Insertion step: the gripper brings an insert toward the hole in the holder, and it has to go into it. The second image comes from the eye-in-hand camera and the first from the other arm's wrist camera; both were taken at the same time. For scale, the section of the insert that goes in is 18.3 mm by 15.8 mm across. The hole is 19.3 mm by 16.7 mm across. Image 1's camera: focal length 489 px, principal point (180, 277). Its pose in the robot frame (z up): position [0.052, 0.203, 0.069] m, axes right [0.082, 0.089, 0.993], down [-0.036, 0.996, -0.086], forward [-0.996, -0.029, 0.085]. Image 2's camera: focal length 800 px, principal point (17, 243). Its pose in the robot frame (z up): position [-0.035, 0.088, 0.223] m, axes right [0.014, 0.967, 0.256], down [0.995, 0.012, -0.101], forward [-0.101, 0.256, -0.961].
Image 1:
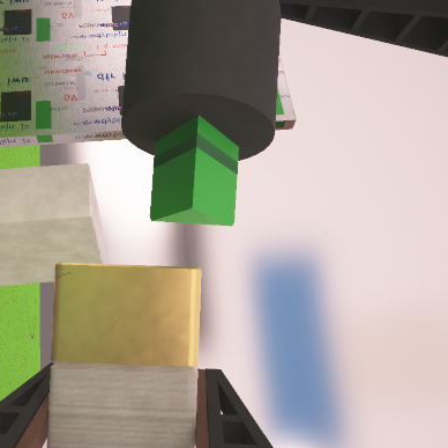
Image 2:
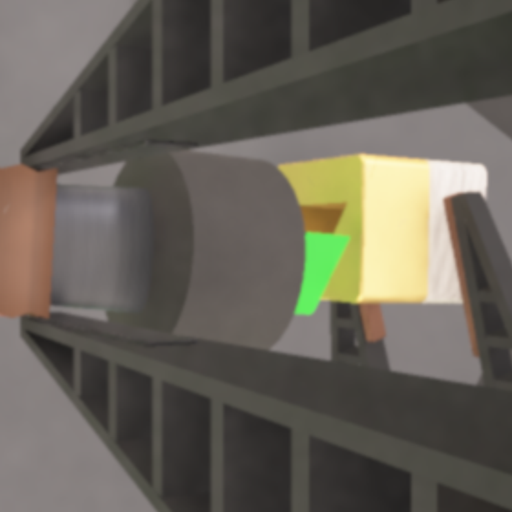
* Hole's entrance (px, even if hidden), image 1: (135, 269)
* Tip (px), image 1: (191, 219)
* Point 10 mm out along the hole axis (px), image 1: (137, 223)
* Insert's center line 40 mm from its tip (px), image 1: (204, 31)
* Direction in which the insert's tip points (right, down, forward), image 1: [-0.07, 0.99, -0.08]
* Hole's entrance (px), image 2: (314, 229)
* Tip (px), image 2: (315, 262)
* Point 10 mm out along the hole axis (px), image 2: (278, 227)
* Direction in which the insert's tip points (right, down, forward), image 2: [0.91, 0.06, 0.40]
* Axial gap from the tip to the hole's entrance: 10.3 mm
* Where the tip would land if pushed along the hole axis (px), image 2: (354, 263)
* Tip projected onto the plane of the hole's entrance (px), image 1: (190, 269)
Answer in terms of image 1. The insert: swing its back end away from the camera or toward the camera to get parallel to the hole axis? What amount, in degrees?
Toward, 2°
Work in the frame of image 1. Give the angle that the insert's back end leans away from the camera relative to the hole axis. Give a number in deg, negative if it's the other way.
2
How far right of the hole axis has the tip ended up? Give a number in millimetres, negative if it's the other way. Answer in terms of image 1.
11.4
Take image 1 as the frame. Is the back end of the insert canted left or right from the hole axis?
Right
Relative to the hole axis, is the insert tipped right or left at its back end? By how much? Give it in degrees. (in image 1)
Right, 2°
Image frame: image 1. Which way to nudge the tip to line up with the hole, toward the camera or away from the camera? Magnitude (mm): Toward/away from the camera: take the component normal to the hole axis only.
Away, 7.9 mm
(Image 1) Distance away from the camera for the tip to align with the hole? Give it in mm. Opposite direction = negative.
7.9
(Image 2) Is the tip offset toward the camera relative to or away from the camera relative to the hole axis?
Toward
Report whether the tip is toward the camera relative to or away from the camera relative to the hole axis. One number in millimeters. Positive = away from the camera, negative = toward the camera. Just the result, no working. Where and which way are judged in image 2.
-12.0
